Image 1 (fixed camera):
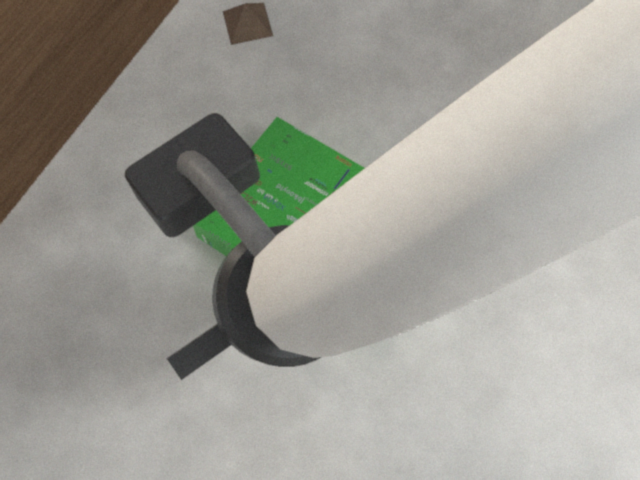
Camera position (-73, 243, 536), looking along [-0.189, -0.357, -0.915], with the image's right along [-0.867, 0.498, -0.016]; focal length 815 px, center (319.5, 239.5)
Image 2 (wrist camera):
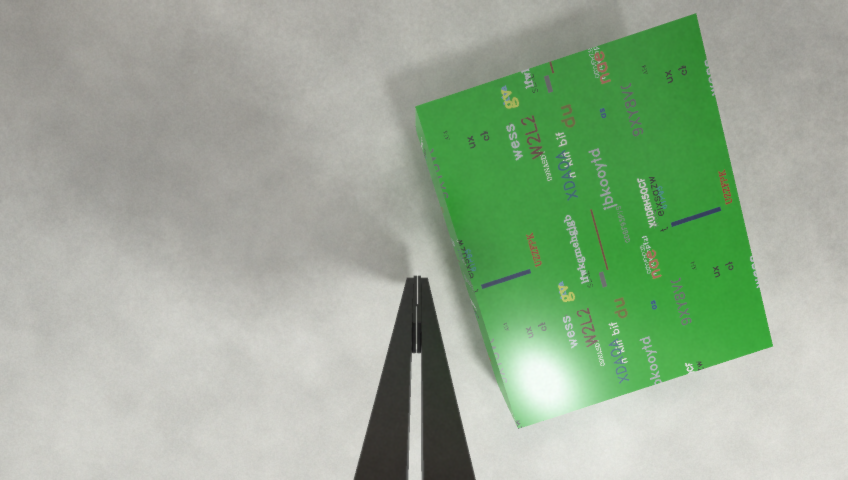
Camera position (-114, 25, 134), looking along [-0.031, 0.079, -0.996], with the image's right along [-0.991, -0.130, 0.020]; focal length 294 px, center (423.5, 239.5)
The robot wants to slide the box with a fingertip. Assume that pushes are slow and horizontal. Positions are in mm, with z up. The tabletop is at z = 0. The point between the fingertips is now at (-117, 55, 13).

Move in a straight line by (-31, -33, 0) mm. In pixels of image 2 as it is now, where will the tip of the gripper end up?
(501, 221)

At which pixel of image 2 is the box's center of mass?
(581, 230)

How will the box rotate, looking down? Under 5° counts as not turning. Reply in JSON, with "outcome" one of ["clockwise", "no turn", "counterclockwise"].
{"outcome": "clockwise"}
